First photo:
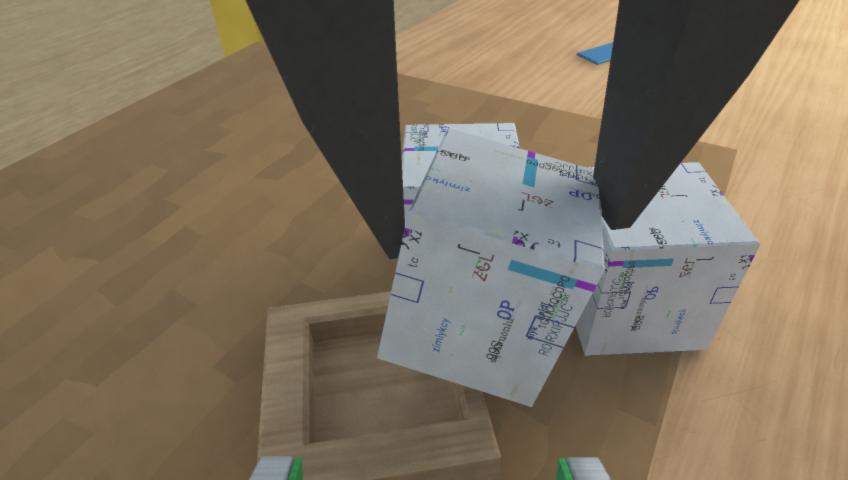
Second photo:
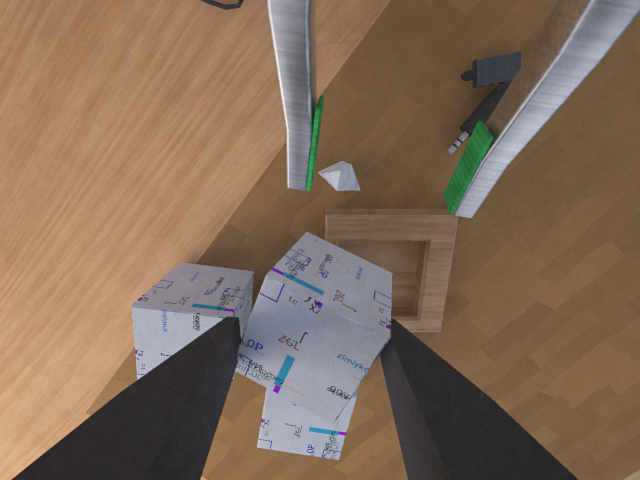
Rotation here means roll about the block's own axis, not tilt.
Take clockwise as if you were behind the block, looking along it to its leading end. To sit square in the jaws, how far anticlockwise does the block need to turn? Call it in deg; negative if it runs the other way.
22.8

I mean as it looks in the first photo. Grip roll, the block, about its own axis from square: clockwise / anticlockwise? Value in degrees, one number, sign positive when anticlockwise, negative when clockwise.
-22.8

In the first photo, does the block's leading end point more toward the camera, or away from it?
Away
